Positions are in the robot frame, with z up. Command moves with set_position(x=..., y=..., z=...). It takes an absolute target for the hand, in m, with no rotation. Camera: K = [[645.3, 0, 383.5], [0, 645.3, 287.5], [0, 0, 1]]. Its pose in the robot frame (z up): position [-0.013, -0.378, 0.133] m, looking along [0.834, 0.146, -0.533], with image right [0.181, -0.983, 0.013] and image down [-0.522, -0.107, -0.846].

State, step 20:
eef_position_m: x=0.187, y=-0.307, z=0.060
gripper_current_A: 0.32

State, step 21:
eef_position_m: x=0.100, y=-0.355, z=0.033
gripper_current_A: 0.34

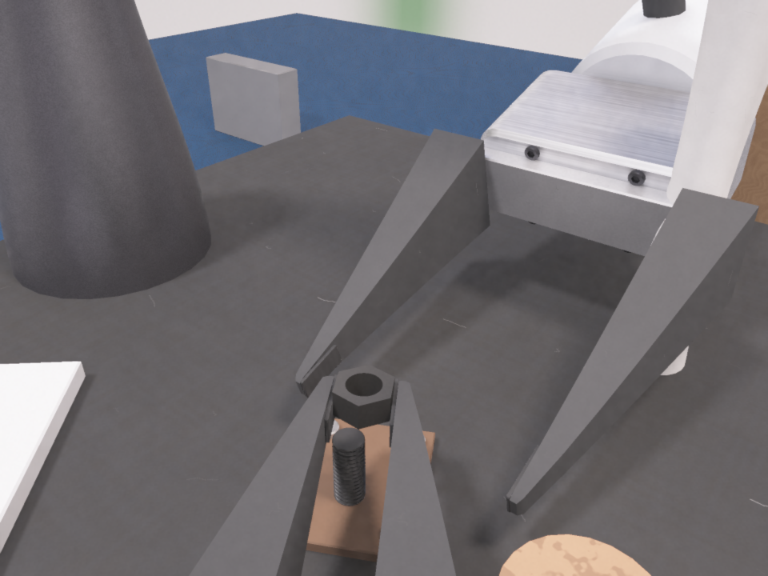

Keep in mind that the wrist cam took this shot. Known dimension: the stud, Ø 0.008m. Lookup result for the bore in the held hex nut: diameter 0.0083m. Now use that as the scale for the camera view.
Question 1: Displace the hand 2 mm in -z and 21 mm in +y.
set_position(x=0.100, y=-0.334, z=0.031)
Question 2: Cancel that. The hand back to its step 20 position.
set_position(x=0.187, y=-0.307, z=0.060)
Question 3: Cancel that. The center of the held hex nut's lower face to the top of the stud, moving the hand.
set_position(x=0.099, y=-0.351, z=0.024)
